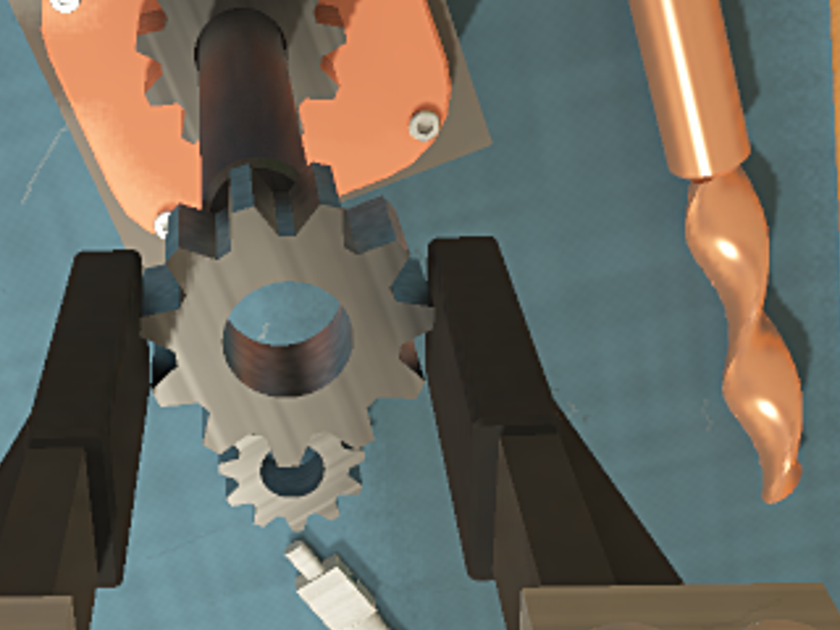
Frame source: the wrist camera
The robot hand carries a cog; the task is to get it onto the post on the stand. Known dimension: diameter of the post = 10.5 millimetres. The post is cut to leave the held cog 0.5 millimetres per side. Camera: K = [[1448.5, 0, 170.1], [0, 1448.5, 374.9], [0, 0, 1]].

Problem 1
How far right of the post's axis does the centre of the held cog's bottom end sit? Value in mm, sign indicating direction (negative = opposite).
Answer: +1.2
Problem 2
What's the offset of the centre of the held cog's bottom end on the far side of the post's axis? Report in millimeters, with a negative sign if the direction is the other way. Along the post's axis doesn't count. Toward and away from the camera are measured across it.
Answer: +7.7
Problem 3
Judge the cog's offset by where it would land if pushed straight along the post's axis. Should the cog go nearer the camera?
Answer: Yes
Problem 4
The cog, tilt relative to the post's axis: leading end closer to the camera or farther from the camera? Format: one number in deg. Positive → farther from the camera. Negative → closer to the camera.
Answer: 0.0
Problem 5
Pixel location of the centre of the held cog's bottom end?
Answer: (281, 290)
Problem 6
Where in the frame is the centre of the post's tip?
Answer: (258, 214)
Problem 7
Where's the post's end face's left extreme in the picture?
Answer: (210, 220)
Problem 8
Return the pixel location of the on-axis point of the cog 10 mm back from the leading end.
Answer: (287, 339)
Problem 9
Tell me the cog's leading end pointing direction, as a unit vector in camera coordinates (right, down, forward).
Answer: [0.01, -0.48, 0.88]
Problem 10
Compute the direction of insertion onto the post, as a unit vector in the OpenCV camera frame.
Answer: [0.01, -0.48, 0.88]
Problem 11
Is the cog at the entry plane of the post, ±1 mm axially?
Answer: Yes
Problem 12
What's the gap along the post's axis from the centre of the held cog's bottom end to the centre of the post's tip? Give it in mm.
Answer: 0.4 mm
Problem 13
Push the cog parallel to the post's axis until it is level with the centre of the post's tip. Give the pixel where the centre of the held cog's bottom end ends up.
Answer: (281, 288)
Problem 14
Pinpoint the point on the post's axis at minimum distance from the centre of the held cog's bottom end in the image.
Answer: (258, 216)
